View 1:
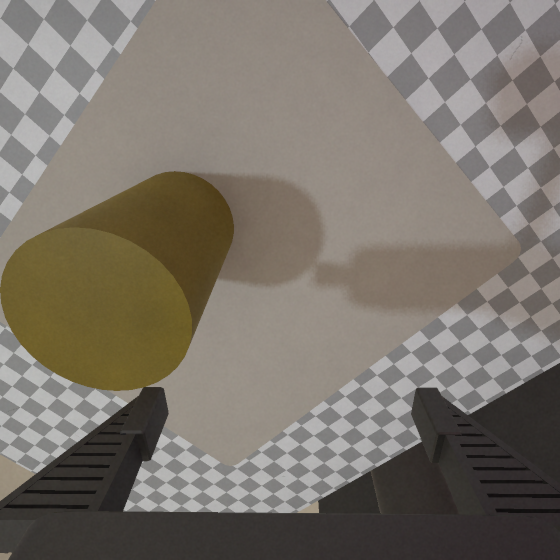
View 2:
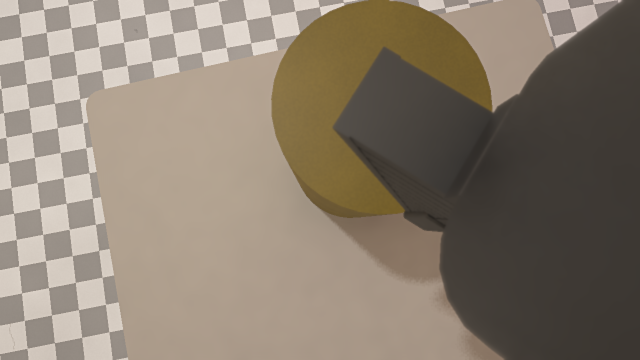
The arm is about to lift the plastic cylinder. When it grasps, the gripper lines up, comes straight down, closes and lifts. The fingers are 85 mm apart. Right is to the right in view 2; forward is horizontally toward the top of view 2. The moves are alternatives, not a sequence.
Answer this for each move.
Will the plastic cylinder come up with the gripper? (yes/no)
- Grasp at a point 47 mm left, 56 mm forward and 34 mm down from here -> yes
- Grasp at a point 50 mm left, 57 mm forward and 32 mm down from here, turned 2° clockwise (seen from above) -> yes
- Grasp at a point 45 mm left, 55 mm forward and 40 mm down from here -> yes
